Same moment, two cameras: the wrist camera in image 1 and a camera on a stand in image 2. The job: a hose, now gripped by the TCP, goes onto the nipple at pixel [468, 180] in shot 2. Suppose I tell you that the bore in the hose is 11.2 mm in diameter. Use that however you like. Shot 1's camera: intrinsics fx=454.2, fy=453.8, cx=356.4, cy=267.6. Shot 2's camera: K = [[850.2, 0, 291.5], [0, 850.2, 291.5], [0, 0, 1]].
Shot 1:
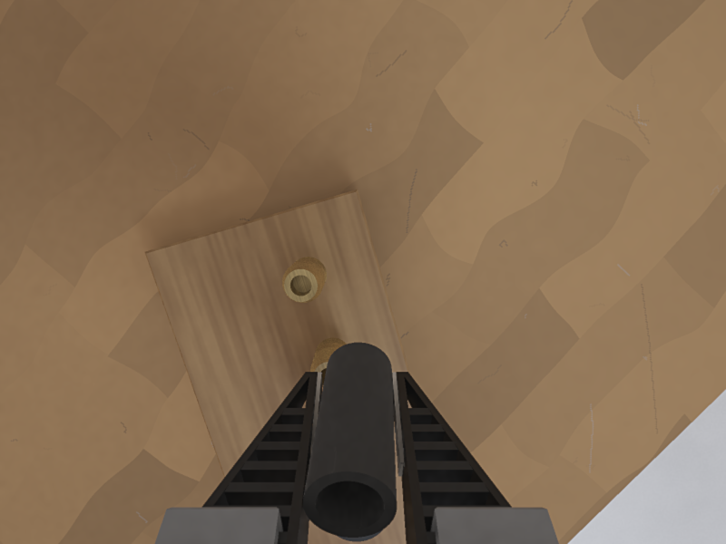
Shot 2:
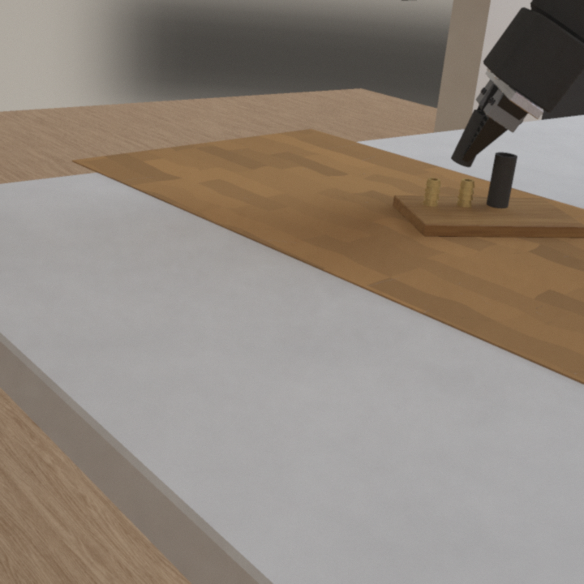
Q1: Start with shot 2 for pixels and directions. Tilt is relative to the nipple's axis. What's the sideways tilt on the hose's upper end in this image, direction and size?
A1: Right, 17°
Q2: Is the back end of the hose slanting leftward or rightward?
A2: It slants rightward.
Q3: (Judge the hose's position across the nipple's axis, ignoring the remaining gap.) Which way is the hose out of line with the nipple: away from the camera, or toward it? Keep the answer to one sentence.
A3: It is out of line away from the camera.
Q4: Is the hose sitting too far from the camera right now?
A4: Yes
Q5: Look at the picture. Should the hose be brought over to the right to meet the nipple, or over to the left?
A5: right
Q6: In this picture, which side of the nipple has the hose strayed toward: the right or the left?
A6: It has strayed toward the left.
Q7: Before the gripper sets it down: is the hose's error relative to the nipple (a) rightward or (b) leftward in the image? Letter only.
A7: b
